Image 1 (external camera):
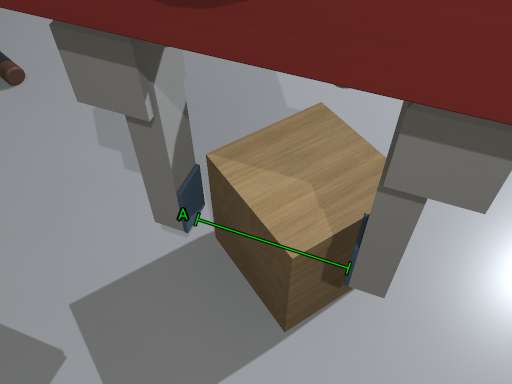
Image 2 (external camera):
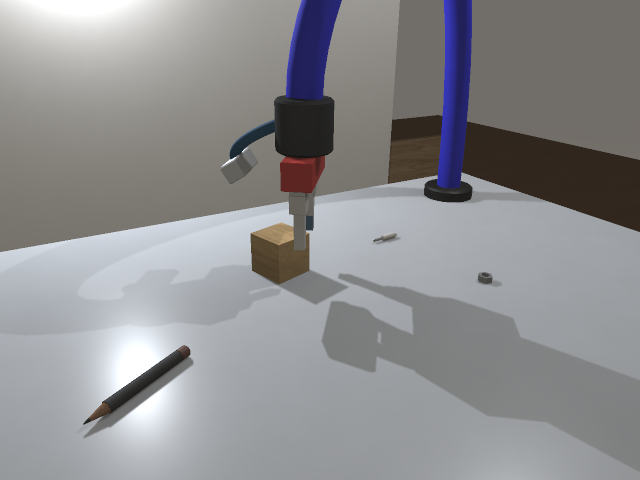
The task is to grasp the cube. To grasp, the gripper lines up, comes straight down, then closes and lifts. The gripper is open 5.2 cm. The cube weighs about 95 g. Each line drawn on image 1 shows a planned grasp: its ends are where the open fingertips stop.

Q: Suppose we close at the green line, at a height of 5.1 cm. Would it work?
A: No
